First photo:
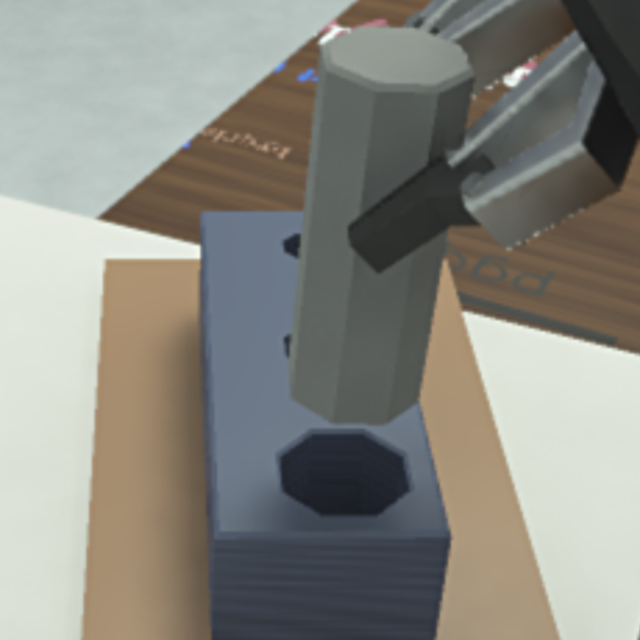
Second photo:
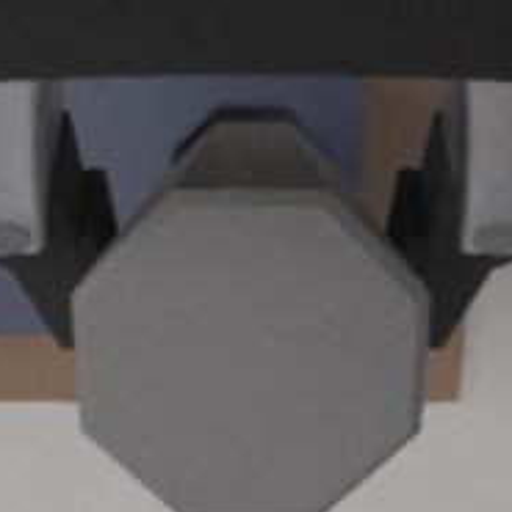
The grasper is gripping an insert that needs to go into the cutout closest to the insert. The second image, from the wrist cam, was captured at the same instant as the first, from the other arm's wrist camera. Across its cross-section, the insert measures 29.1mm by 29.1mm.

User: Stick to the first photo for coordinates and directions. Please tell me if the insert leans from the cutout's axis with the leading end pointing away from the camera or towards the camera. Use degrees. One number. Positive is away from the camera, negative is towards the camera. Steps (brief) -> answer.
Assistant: If it were straight, the insert would be seen about 53° from end-on
It's seen about 54° from end-on
Its tail end leans 54 - 53 = 1° away from the camera, so its leading end points towards the camera
=> -1
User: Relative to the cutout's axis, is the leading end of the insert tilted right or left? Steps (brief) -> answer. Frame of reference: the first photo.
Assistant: Leading end at [351, 388]
50 mm back along its center line: [377, 199]
If it were straight, that would be at [369, 199]
The difference has a component of 8.0 px right
At about 4.78 px/mm, that's 8.0 / 4.78 = 1.7 mm
Its tail end leans asin(1.7 / 50) = 2° that way, so its leading end points left
=> Left
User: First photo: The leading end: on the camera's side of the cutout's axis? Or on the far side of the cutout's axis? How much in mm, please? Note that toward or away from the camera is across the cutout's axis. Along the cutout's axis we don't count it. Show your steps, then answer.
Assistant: Leading end at [351, 388], cutout at [343, 470]
Gap along the axis ≈ 25.1 mm
Pushed straight in, it lands at [344, 471]
Its miss has a component of 0.3 px towards the camera
Scale that way ≈ 2.69 px/mm
Offset = 0.3 / 2.69 = 0.1 mm
=> Camera's side, 0.1 mm
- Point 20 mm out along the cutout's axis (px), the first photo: [350, 405]
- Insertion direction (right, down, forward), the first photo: [-0.02, 0.81, 0.59]
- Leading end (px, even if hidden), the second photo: [252, 207]
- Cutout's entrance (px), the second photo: [252, 182]
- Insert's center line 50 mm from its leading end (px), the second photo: [251, 275]
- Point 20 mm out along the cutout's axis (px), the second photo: [252, 201]
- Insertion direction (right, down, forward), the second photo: [0.00, -0.34, 0.94]
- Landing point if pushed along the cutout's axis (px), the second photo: [252, 182]
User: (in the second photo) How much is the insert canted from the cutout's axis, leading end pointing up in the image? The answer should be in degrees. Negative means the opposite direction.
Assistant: -2
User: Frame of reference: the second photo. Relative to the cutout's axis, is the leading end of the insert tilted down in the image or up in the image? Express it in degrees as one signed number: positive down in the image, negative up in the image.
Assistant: 2
